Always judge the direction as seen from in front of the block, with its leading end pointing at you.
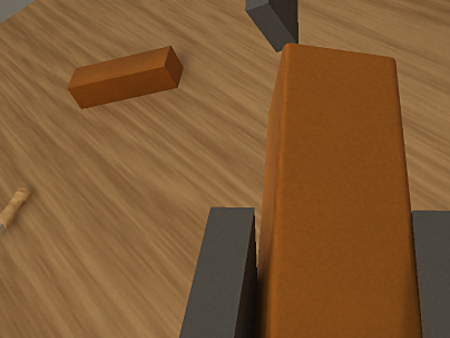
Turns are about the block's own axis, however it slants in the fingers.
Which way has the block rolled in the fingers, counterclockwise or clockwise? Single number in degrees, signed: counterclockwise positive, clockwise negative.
11
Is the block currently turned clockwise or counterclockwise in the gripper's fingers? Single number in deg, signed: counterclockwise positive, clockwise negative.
11
